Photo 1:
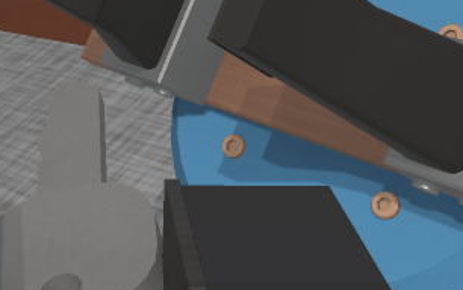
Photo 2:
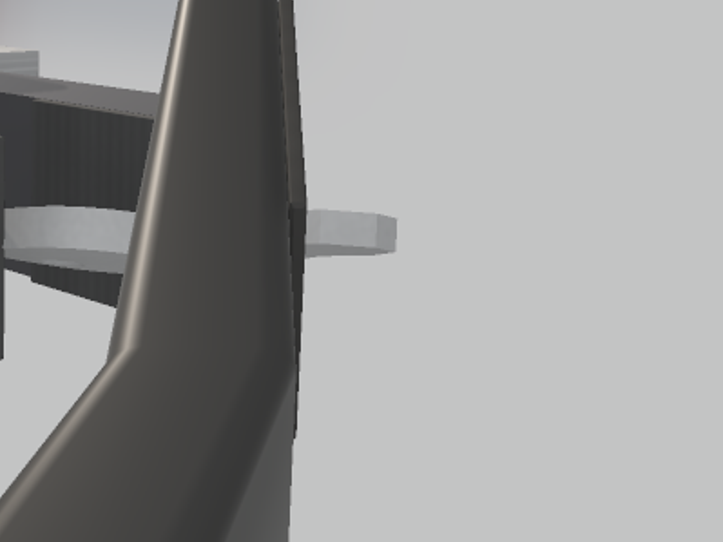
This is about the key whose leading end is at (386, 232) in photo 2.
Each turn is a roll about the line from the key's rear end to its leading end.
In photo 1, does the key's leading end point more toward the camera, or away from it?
Away
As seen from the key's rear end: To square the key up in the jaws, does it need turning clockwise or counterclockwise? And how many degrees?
Clockwise, 17 degrees
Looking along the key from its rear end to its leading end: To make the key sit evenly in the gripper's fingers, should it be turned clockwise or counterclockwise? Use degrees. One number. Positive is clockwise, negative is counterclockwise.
+17
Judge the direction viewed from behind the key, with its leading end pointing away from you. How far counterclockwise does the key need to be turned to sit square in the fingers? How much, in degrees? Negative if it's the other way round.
-17
